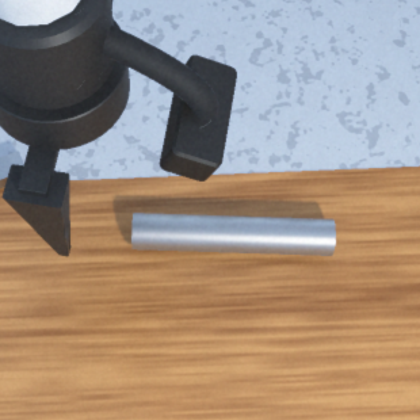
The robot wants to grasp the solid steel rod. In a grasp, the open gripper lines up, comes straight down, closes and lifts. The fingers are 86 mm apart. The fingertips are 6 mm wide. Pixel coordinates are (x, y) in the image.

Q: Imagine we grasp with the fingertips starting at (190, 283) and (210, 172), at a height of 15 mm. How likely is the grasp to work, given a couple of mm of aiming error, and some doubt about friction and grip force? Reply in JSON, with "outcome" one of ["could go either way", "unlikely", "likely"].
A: {"outcome": "could go either way"}
